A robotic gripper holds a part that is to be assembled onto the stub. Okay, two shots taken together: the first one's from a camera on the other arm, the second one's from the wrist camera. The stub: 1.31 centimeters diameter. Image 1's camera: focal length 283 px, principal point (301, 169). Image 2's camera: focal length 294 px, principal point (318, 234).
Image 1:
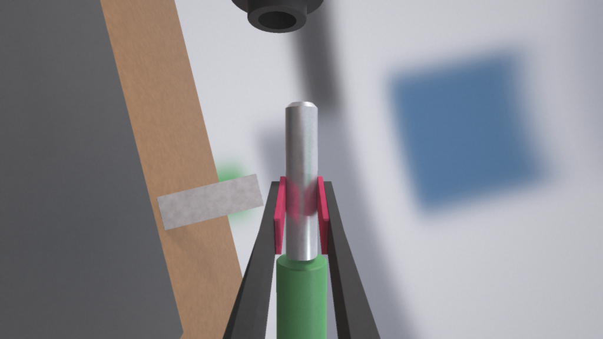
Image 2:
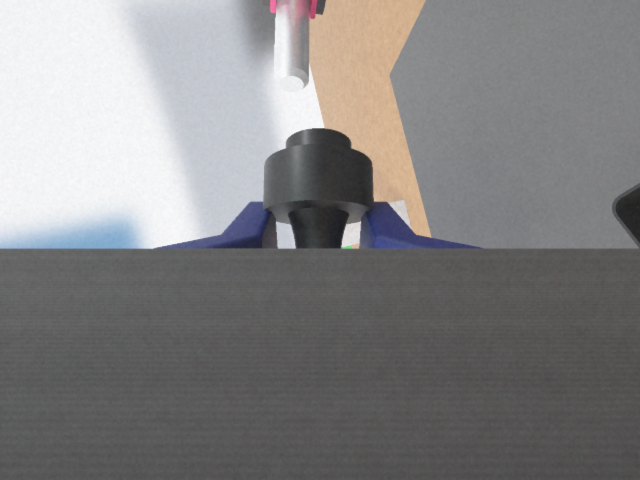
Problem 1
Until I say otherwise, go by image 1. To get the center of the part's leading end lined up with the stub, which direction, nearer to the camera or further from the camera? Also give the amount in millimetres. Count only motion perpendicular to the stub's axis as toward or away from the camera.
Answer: Further, 9.4 mm

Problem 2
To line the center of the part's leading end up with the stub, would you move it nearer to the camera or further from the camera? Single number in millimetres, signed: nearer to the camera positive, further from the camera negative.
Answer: -9.4

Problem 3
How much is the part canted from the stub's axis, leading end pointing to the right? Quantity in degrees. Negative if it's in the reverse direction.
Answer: 0
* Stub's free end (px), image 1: (301, 103)
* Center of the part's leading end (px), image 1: (277, 20)
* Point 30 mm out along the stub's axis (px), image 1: (301, 27)
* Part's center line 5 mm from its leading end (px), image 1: (277, 6)
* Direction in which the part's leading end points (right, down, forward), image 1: [0.01, 1.00, 0.05]
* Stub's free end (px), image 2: (291, 84)
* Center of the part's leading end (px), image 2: (318, 144)
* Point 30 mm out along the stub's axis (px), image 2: (289, 160)
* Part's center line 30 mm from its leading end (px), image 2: (318, 235)
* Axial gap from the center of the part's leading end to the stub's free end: 28.0 mm
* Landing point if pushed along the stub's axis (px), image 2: (318, 68)
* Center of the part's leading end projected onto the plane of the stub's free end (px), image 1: (277, 99)
